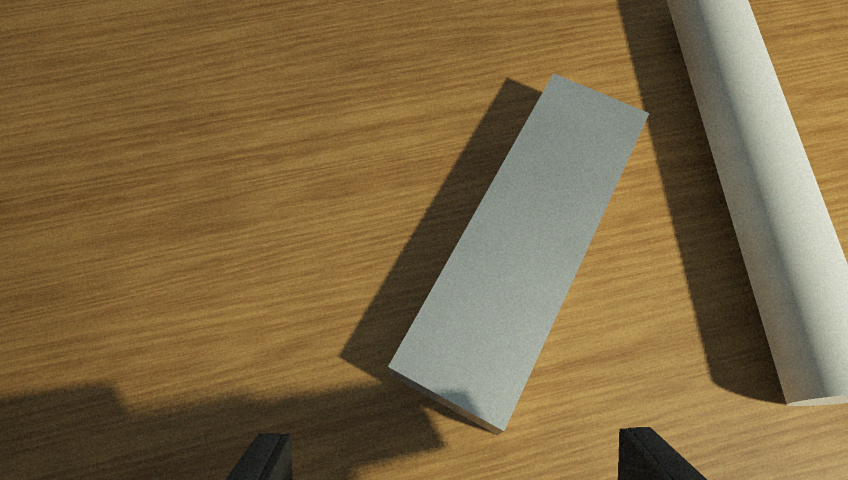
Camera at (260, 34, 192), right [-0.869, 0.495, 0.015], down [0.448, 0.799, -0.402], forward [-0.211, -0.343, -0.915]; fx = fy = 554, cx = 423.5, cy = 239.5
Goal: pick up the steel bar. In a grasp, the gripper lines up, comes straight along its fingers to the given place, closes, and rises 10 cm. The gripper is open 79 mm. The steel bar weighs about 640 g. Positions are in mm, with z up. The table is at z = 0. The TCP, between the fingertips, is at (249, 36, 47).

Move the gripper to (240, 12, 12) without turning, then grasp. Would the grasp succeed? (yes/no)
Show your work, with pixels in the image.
Open fingertips: (310, 388) and (558, 384)
Their height above the table: 12 mm
Way in: clear.
The fingers overlap it by 9 mm from their tips.
They meet a corner or a slope.
That's too steep for friction to hold.
Answer: no

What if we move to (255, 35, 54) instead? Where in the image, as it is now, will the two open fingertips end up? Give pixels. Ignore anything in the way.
(263, 477) and (608, 471)

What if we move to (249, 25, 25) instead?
(291, 435) and (568, 430)

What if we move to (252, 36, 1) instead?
(313, 478) and (562, 474)

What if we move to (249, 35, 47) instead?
(291, 469) and (616, 463)
